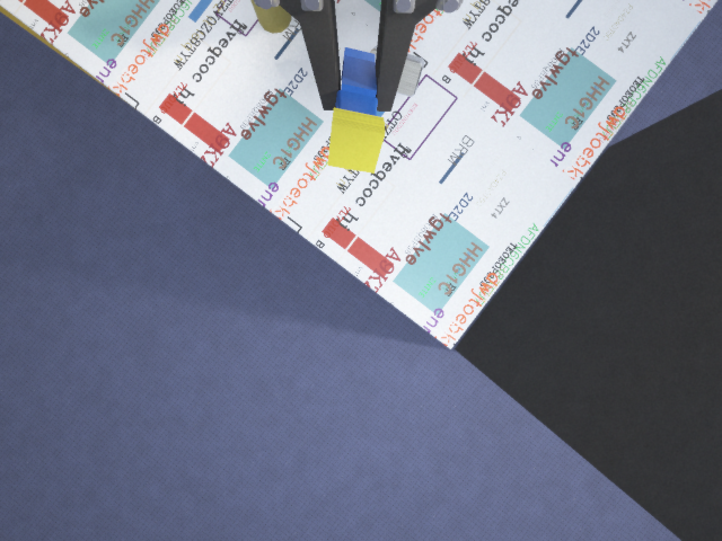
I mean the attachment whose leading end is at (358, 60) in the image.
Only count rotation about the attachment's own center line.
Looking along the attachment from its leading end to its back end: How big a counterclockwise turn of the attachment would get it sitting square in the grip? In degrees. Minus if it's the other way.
-10

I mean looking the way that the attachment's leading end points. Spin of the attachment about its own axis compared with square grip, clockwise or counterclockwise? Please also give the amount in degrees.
clockwise, 10 degrees
